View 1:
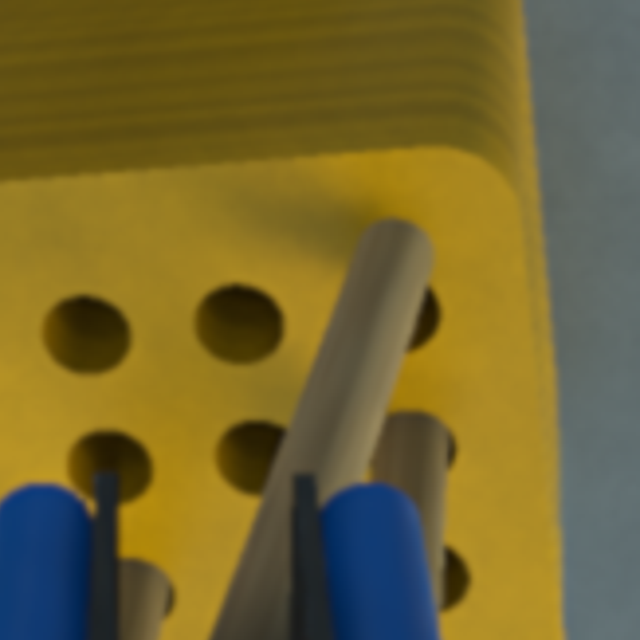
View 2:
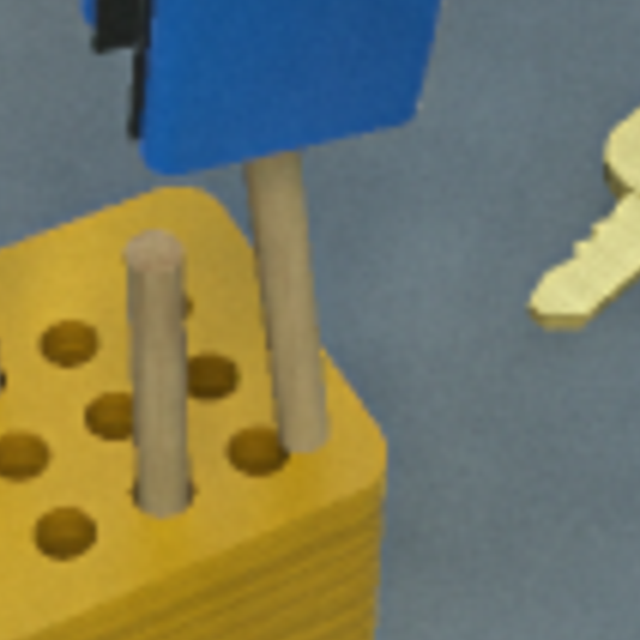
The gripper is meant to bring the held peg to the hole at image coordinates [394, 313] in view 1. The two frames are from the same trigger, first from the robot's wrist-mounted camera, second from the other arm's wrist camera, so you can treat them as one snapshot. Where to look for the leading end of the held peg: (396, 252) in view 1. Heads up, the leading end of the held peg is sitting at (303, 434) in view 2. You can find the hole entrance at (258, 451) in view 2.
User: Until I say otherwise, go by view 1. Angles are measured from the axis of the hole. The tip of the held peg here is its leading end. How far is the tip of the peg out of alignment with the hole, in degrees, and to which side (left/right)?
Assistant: 7 degrees, right

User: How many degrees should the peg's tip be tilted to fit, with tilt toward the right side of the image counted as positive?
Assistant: -7°

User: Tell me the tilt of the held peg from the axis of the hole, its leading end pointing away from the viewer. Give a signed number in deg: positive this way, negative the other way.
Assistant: -4

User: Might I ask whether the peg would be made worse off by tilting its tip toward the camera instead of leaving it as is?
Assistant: Yes

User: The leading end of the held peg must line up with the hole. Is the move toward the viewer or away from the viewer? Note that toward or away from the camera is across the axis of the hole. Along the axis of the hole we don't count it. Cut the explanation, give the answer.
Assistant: away

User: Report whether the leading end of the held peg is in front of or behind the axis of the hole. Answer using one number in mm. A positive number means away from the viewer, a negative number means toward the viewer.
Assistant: -4.2
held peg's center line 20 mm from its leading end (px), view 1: (330, 438)
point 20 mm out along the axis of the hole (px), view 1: (378, 489)
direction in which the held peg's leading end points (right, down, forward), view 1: [0.24, -0.50, 0.83]
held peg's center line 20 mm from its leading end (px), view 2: (284, 270)
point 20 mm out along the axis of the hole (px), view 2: (259, 304)
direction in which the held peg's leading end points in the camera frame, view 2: [0.06, 0.71, 0.70]
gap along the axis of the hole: 0.5 mm
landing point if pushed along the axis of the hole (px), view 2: (303, 437)
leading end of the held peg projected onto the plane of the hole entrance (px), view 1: (396, 249)
